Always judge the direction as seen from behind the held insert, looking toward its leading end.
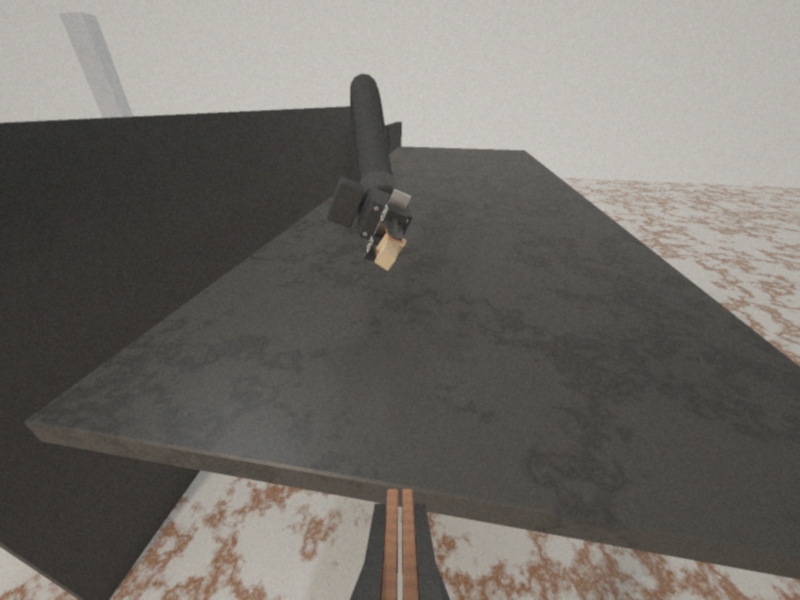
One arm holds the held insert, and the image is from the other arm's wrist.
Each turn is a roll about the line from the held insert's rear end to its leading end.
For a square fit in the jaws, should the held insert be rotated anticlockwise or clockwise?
Clockwise

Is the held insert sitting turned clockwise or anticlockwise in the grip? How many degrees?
7° anticlockwise
